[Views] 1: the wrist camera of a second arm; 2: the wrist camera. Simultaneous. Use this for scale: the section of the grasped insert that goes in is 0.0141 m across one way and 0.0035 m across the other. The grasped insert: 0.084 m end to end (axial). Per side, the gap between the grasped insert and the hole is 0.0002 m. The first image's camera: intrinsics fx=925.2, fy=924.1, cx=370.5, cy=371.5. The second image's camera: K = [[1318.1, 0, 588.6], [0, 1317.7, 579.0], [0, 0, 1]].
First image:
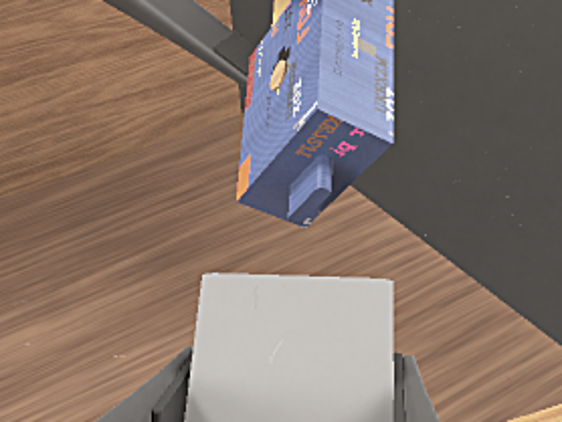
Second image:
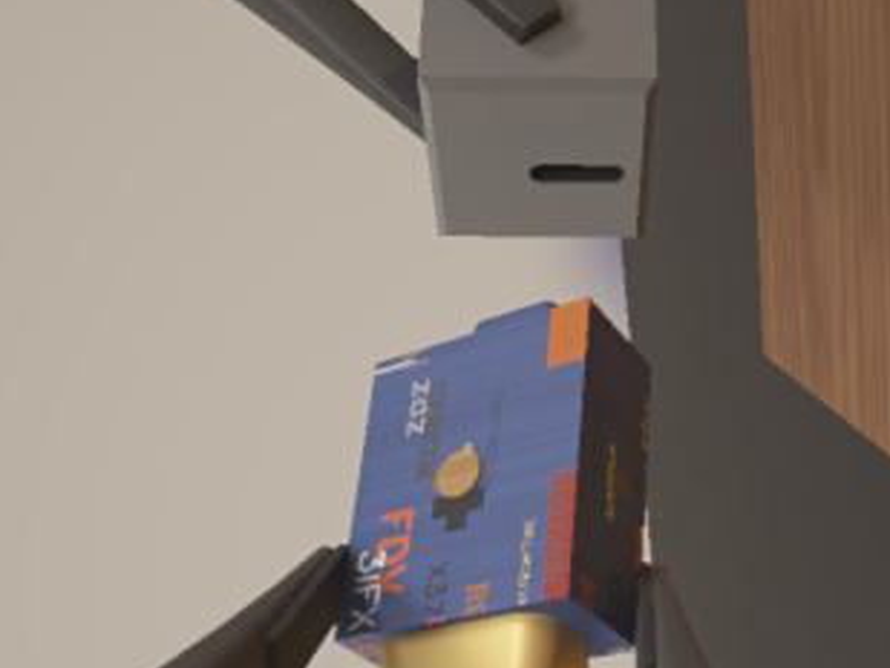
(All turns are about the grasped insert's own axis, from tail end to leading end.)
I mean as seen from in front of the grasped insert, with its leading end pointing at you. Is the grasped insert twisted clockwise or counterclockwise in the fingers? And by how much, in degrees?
Clockwise, 31°
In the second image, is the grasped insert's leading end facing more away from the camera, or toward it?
Away
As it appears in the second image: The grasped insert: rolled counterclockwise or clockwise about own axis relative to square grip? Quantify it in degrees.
Counterclockwise, 31°
